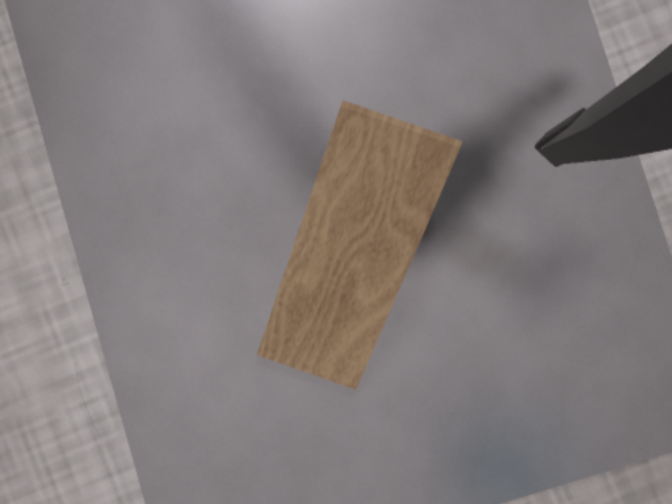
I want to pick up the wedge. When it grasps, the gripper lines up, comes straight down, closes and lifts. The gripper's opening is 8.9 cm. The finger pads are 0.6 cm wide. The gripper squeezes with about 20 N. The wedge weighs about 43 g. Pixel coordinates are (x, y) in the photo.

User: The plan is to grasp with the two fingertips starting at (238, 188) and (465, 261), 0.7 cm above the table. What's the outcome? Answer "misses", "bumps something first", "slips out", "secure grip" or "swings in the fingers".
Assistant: secure grip
